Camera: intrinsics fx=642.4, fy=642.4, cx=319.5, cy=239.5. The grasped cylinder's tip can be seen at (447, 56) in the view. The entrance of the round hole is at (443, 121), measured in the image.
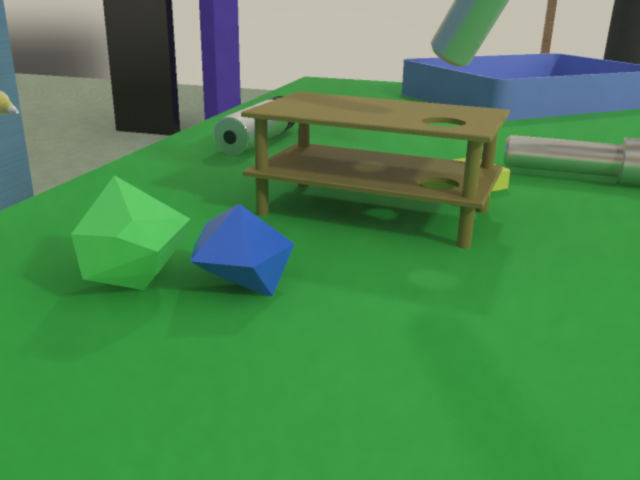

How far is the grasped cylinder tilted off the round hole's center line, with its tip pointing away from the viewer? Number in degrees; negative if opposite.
13
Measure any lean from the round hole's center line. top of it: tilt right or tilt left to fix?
left
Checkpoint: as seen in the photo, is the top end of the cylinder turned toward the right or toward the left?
right
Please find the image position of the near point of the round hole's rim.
(443, 126)
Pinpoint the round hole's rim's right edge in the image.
(466, 123)
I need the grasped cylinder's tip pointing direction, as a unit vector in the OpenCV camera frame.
[-0.40, 0.70, 0.59]
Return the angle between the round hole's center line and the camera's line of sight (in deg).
79°
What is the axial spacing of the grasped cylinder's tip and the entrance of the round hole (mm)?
22 mm
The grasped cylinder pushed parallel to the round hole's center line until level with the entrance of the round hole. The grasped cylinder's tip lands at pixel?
(441, 121)
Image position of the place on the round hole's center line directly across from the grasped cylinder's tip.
(449, 56)
